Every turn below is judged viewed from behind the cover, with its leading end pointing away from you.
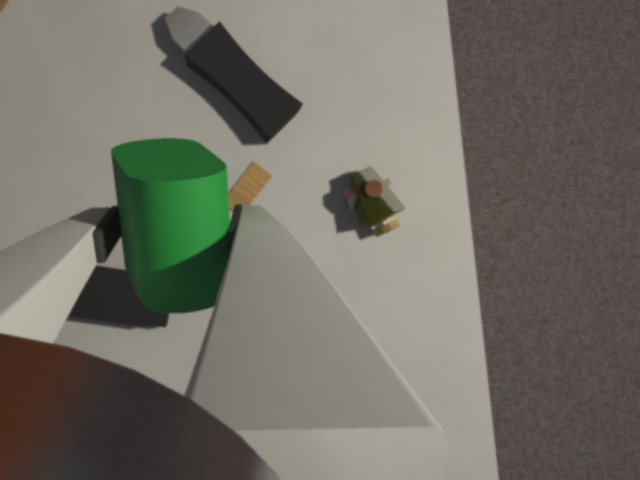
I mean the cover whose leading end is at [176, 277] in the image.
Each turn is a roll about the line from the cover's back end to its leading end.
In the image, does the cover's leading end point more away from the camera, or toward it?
Away
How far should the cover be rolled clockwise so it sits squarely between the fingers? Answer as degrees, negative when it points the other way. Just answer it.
23
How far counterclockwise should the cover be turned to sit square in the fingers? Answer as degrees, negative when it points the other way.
-23
